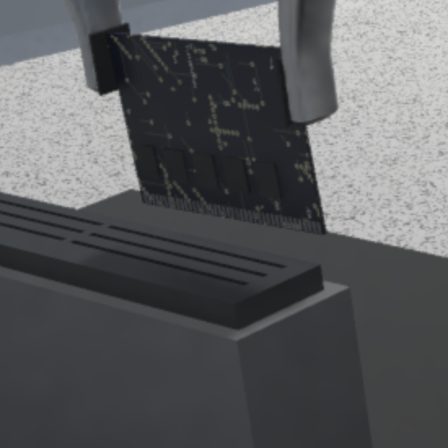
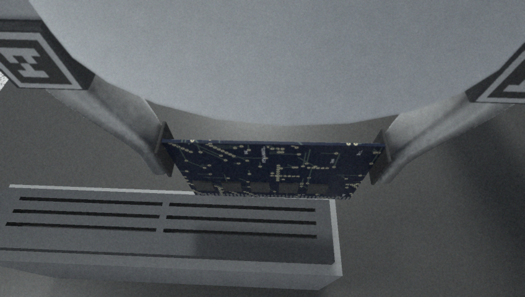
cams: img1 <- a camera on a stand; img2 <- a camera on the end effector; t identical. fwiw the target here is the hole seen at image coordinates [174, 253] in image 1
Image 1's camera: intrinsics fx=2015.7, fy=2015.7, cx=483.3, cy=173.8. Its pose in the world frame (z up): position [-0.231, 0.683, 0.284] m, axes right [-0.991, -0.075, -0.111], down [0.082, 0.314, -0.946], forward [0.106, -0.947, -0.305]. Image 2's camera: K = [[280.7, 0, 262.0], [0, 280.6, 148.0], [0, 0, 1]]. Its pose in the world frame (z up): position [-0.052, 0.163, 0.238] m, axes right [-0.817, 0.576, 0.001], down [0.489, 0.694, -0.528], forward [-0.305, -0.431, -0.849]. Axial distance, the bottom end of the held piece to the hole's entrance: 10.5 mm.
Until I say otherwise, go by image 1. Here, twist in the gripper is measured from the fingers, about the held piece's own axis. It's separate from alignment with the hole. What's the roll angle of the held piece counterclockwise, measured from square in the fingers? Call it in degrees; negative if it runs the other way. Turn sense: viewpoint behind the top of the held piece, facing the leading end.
0
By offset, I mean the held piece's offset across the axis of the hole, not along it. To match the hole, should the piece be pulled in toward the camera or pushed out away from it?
Pushed out
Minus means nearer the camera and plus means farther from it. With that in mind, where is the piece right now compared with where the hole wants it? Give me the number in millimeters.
-7 mm
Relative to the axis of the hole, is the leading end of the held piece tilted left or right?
right
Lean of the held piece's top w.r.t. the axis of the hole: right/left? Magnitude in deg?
left, 2 deg
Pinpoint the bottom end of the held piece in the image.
(230, 218)
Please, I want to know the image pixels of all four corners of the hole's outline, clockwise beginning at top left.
(90, 235), (95, 233), (265, 273), (260, 276)
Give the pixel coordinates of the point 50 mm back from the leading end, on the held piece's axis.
(198, 59)
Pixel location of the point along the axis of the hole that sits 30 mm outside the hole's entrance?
(158, 160)
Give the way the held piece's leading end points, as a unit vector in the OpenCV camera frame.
[0.15, 0.94, 0.31]
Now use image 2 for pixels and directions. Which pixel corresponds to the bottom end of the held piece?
(271, 196)
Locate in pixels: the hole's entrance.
(240, 220)
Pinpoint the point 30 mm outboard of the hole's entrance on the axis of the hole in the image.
(236, 200)
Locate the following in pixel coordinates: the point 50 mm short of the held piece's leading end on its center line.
(271, 150)
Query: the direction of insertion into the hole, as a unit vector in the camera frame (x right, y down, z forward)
[0.00, 0.53, 0.85]
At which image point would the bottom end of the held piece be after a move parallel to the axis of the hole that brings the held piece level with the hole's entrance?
(270, 203)
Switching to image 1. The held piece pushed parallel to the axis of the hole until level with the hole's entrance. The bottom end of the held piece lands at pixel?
(236, 250)
